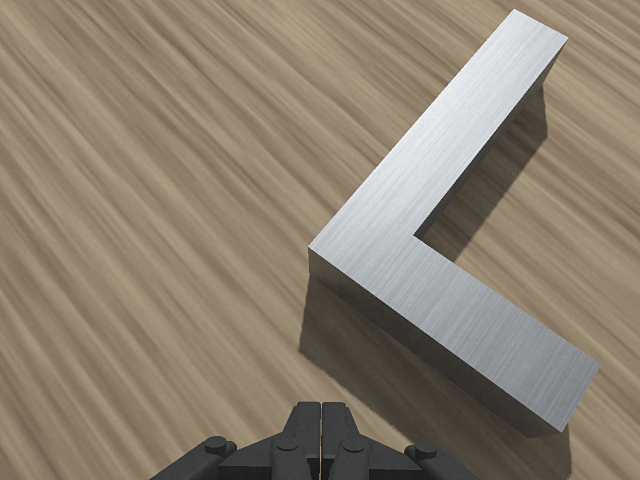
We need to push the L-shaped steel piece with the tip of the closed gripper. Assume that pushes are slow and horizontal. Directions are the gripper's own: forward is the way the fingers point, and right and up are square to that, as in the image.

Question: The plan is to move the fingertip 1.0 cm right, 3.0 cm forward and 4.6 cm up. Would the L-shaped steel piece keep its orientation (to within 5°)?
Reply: No.

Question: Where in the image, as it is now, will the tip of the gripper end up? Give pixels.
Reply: (357, 249)

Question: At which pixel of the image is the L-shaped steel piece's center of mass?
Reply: (451, 209)

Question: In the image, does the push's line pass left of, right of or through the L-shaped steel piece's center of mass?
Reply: Left of it

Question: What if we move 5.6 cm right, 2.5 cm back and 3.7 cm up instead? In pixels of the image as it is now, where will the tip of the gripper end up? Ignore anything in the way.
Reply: (605, 352)

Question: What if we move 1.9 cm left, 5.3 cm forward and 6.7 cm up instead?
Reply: (267, 173)
